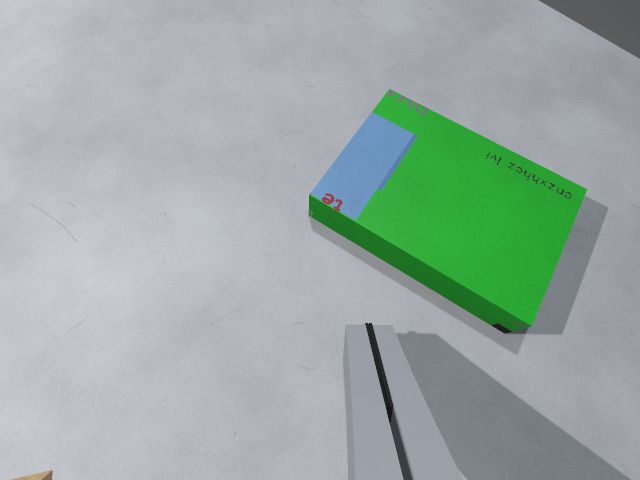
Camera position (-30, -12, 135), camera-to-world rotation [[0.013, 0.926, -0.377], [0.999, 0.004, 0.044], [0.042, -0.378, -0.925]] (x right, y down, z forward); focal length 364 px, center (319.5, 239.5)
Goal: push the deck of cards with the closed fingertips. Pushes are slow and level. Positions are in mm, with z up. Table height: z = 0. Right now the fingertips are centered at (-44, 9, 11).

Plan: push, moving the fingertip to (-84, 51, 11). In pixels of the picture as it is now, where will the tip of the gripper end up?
(469, 232)

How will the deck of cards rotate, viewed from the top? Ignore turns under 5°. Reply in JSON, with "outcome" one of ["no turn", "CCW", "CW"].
{"outcome": "CCW"}

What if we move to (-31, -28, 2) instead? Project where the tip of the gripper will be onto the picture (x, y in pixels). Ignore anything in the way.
(256, 383)

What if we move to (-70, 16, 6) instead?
(378, 270)

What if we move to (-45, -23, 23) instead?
(265, 331)
